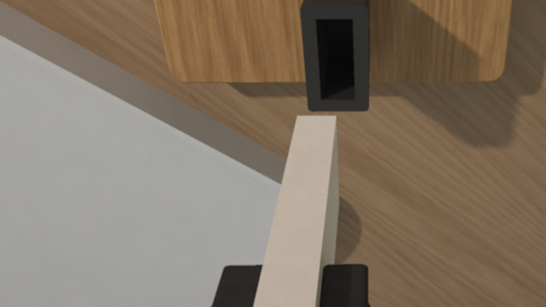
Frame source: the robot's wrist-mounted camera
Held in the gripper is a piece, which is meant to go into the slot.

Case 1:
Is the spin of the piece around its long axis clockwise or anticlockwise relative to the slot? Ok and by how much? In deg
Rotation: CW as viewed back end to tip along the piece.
Clockwise, 1°
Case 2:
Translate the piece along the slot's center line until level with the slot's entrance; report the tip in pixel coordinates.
(332, 72)
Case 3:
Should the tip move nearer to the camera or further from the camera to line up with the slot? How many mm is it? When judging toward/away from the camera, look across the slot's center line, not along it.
Nearer, 3 mm
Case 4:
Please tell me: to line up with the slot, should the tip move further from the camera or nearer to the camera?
Nearer
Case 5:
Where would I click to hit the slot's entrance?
(336, 61)
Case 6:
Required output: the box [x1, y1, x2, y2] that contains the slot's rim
[315, 19, 355, 100]
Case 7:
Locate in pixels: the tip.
(319, 158)
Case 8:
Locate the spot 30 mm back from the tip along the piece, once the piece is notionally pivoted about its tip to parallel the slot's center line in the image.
(299, 291)
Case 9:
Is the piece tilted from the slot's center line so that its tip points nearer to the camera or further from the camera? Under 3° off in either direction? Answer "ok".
ok
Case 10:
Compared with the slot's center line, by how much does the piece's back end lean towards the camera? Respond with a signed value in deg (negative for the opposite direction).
0
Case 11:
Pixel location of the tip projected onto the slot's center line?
(324, 144)
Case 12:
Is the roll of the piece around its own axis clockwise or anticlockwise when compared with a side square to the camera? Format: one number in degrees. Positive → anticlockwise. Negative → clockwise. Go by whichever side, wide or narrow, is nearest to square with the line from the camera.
9
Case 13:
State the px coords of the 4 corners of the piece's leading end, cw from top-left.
(303, 117), (331, 117), (334, 196), (308, 196)
